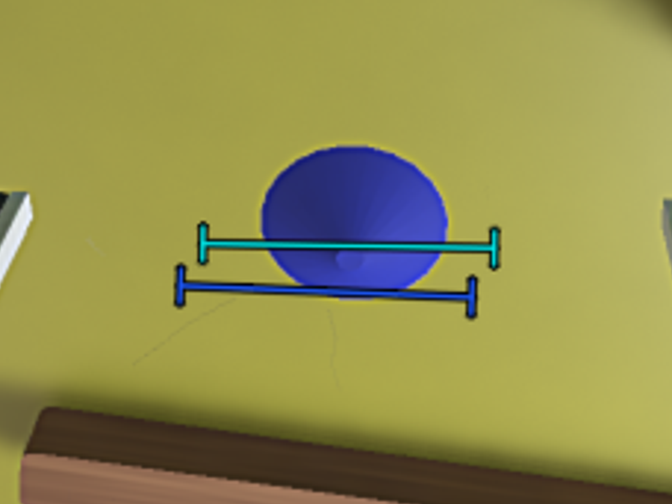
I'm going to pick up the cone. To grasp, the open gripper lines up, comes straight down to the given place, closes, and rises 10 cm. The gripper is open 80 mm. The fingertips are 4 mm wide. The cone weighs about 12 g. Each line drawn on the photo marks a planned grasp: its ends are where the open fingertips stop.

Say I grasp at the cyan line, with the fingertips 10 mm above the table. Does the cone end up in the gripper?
No.
